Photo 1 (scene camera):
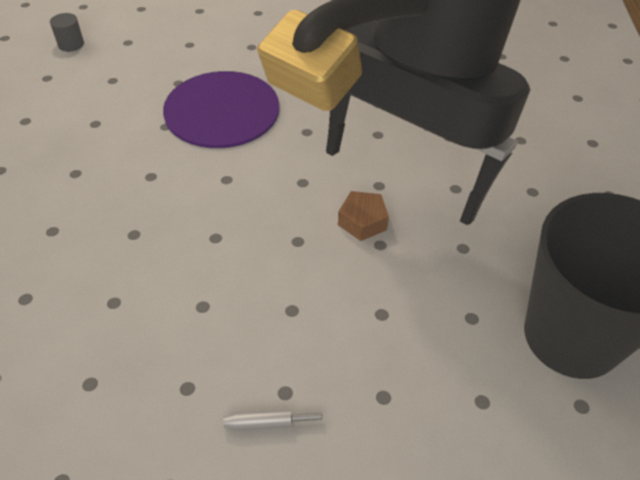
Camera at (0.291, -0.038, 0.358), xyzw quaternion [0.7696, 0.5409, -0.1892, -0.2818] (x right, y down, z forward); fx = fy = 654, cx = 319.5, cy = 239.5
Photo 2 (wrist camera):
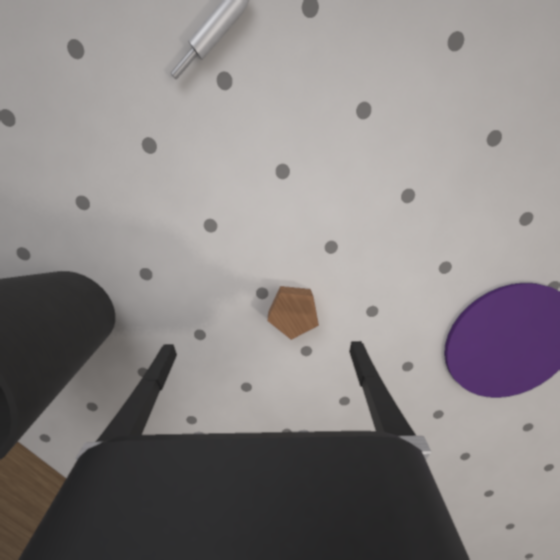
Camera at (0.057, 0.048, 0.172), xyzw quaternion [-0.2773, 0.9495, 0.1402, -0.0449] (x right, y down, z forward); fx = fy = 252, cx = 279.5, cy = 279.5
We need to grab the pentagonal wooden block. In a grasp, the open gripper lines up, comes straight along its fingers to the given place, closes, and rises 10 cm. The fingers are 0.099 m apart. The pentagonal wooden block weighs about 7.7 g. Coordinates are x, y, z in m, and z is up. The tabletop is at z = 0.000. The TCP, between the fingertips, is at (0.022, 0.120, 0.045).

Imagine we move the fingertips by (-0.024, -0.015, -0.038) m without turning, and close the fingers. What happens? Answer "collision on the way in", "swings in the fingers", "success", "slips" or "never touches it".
success

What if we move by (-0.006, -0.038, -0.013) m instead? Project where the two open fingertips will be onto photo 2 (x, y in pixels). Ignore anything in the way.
(222, 294) and (390, 291)

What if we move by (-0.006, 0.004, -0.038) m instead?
(201, 328) and (338, 325)

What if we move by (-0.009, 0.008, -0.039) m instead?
(203, 333) and (339, 331)

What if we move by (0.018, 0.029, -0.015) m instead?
(140, 355) and (293, 352)

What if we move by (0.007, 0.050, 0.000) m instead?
(130, 404) and (291, 401)

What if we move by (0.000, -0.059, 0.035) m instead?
(208, 285) and (469, 280)

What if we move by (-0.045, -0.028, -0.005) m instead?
(268, 345) and (436, 342)
